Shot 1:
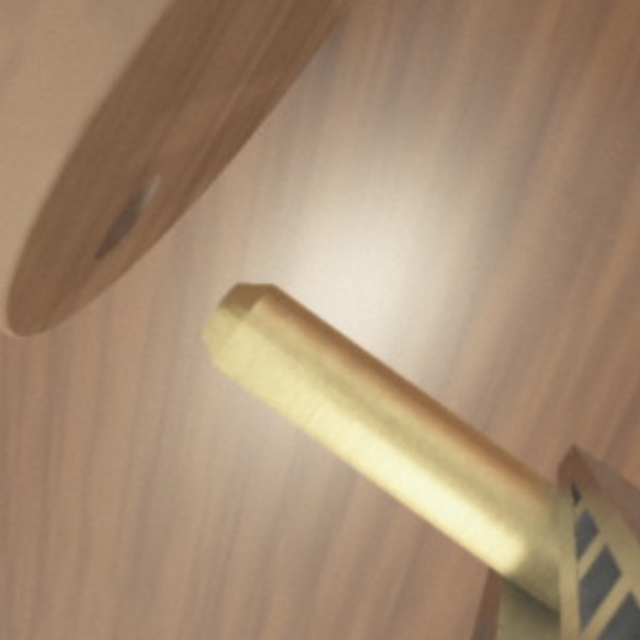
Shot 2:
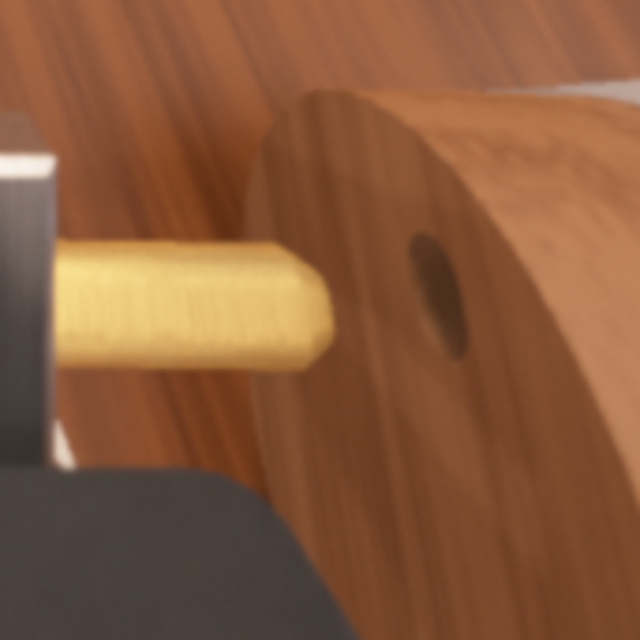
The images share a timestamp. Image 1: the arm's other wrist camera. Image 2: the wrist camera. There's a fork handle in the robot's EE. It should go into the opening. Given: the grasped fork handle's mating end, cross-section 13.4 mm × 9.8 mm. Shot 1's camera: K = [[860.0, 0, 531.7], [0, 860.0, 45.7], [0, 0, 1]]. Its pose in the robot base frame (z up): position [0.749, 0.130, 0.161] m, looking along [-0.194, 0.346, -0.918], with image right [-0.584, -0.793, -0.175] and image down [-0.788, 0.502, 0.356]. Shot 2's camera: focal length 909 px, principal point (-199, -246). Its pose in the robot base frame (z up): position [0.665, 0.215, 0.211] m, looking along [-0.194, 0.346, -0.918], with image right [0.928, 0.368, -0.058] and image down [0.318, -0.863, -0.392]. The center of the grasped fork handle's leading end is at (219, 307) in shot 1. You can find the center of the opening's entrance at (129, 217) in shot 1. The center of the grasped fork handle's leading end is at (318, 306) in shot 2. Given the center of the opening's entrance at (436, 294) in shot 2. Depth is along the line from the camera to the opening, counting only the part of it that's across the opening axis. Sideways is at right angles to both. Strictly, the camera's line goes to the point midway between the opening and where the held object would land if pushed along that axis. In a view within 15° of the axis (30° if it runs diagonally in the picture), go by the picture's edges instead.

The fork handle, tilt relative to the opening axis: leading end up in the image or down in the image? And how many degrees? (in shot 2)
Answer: up, 1 degree

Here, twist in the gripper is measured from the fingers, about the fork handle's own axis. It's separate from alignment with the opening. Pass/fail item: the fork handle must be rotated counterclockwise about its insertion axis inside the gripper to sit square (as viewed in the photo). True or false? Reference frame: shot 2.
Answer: False

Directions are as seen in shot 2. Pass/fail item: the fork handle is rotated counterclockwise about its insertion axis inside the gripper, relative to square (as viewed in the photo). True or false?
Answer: True

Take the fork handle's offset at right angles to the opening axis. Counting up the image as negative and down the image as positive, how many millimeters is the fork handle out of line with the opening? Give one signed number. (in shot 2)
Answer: +2 mm

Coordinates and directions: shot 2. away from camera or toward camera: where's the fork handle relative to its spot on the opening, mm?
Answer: toward camera, 5 mm

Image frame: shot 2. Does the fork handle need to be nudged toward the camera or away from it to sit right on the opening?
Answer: Away from it

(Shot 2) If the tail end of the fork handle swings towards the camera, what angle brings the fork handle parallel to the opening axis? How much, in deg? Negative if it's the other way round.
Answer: -4

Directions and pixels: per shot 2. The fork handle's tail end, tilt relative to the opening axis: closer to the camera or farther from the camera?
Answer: closer

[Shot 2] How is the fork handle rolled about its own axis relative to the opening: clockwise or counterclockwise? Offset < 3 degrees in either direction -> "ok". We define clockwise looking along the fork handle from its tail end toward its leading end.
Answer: ok

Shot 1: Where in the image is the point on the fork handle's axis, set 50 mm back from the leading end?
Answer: (531, 531)

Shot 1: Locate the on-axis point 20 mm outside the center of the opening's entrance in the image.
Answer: (253, 298)

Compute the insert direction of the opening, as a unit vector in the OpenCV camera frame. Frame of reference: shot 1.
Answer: [-0.82, -0.57, -0.07]

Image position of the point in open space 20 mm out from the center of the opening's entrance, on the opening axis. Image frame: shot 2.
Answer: (275, 287)

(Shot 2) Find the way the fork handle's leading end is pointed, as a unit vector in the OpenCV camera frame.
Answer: [1.00, 0.02, 0.00]

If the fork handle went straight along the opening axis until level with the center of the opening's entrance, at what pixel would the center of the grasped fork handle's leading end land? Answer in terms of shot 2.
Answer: (464, 312)

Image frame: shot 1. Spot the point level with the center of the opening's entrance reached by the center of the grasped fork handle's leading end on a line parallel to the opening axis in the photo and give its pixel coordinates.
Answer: (107, 233)

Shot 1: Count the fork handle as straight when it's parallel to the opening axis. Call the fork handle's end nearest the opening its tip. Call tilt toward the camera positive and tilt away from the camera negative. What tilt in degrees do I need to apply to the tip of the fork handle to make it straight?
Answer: +3°

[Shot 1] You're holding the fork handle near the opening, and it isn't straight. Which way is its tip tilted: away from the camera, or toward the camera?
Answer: away
